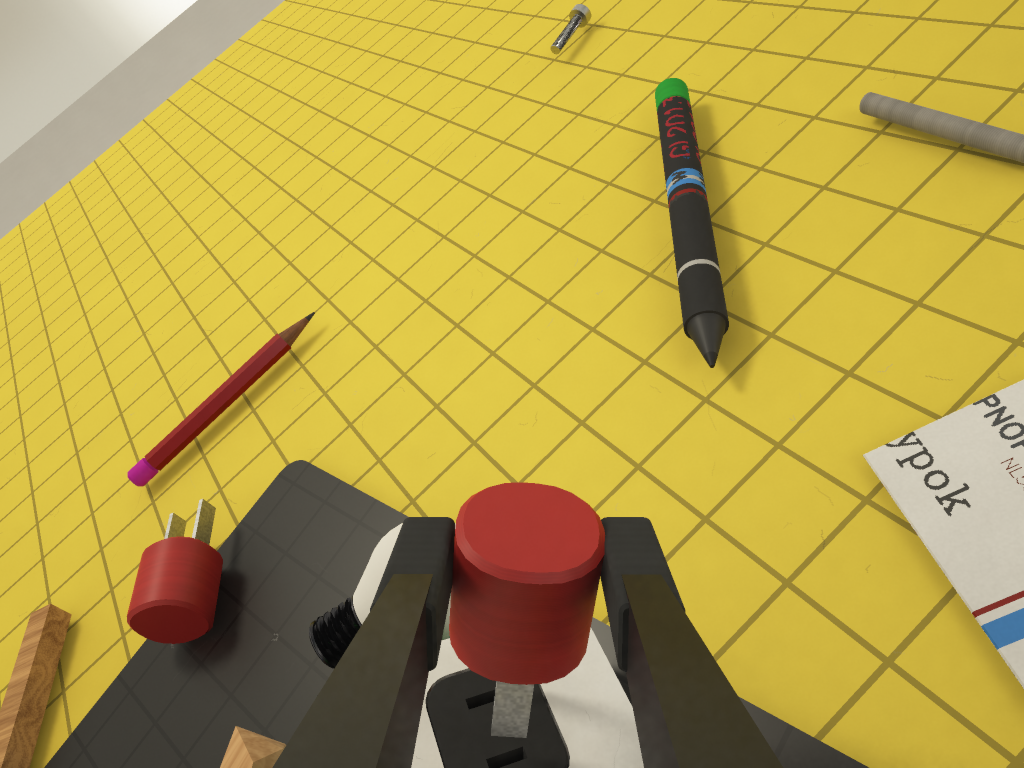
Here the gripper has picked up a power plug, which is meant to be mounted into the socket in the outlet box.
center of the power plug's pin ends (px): [509, 704]
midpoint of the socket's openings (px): [495, 727]
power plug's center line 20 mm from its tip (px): [518, 627]
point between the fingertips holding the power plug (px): [526, 544]
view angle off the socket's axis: 31°
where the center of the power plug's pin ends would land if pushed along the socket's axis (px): [509, 717]
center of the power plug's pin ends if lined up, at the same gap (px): [494, 714]
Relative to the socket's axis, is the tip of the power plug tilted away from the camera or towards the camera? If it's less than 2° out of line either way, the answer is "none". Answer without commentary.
towards
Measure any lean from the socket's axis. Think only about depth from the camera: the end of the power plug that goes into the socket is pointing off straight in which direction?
Toward the camera
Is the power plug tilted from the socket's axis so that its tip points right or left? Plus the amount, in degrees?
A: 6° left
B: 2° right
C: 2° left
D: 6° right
A
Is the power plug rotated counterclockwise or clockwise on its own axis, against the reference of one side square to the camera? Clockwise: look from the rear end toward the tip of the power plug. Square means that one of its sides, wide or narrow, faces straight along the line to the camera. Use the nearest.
counterclockwise
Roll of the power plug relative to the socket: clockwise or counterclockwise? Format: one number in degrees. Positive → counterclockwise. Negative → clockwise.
-20
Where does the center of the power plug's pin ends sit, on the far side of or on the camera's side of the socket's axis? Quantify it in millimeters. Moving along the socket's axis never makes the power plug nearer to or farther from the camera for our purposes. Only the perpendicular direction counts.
1.9 mm to the far side
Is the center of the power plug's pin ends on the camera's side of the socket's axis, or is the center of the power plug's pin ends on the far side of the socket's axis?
far side
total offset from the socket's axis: 3.3 mm
